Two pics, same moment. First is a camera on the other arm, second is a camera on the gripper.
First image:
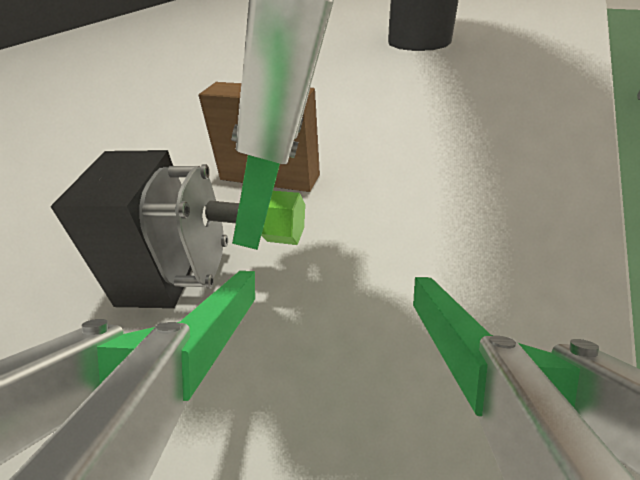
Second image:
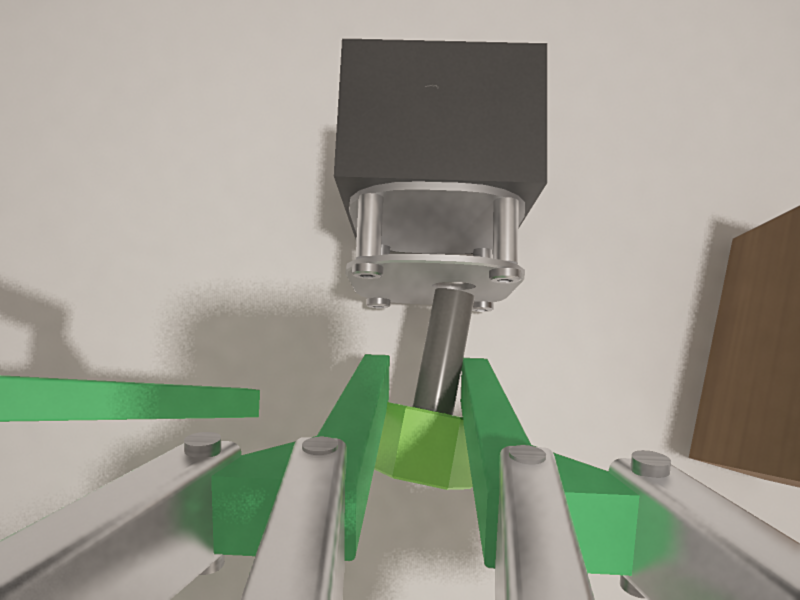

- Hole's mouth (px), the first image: [206, 216]
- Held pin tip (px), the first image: [210, 210]
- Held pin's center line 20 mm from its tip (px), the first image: [253, 214]
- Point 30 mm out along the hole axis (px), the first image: [273, 216]
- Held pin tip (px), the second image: [454, 293]
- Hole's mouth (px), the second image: [453, 286]
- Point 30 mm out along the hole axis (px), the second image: [450, 420]
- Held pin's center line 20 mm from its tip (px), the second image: [438, 382]
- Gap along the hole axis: 2.2 mm
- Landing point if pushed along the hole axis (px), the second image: [455, 283]
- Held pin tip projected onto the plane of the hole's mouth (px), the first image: [205, 210]
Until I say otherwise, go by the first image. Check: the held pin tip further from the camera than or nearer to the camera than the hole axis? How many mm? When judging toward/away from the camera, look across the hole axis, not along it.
1.8 mm nearer
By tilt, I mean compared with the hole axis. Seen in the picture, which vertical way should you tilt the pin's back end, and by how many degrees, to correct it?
Up, 5°
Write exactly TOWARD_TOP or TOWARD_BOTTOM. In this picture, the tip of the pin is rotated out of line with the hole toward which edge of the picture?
TOWARD_TOP
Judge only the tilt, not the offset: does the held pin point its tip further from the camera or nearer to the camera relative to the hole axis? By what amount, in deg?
7 degrees further
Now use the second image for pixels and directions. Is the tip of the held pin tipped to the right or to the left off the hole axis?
Right
